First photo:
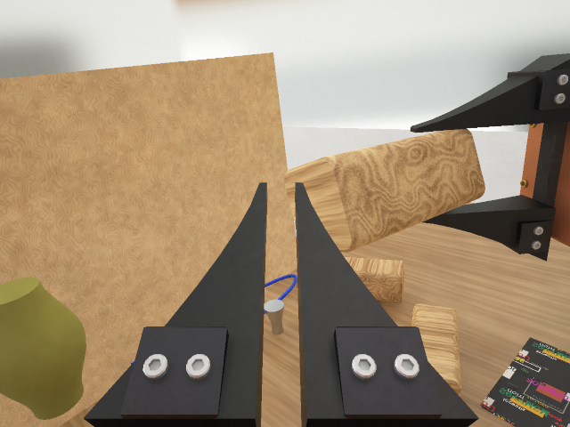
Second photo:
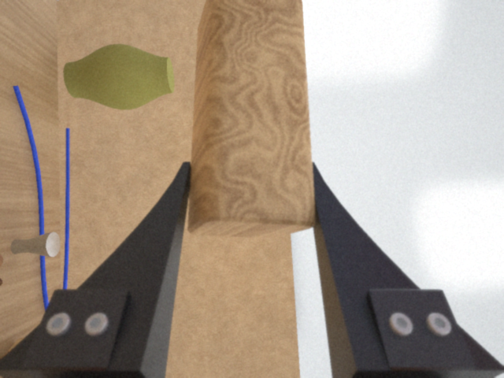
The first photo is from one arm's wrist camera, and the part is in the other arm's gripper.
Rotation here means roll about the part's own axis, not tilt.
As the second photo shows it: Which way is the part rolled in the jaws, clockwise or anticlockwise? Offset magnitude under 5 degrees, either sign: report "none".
Clockwise

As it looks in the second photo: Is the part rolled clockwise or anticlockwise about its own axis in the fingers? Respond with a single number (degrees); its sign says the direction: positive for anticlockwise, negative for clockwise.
-19.8

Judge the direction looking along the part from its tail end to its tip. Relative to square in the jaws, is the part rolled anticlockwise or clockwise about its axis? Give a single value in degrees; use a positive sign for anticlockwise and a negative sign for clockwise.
-19.8

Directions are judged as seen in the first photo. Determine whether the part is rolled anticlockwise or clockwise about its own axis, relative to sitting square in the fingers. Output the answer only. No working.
Anticlockwise
